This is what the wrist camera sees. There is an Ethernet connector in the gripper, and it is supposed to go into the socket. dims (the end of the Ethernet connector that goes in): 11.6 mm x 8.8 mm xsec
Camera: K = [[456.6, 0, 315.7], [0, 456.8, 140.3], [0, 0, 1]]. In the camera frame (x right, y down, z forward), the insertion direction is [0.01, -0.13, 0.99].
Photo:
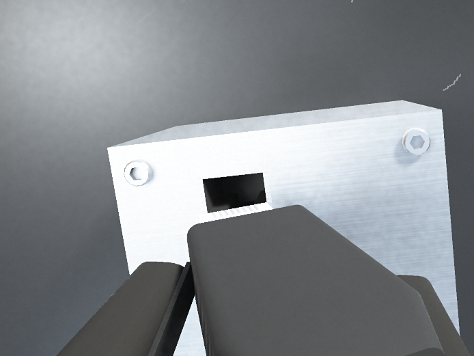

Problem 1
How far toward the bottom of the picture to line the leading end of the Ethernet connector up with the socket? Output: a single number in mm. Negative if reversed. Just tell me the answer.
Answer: -3.0
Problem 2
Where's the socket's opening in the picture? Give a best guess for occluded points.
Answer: (235, 193)
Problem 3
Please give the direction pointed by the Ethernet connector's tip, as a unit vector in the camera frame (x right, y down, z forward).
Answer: [-0.33, -0.09, 0.94]
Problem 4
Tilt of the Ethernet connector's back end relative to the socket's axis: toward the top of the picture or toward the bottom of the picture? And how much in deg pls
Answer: up, 2°
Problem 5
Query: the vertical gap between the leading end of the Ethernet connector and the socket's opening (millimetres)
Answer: 11.8 mm
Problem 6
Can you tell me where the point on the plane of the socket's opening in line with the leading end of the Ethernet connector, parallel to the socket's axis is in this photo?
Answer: (246, 207)
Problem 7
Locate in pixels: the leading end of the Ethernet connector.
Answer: (235, 226)
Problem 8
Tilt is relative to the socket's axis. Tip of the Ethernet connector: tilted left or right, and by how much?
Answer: Left by 20°
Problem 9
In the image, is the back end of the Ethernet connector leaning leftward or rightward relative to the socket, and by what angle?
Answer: Rightward, 20°
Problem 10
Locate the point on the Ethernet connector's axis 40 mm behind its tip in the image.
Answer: (308, 345)
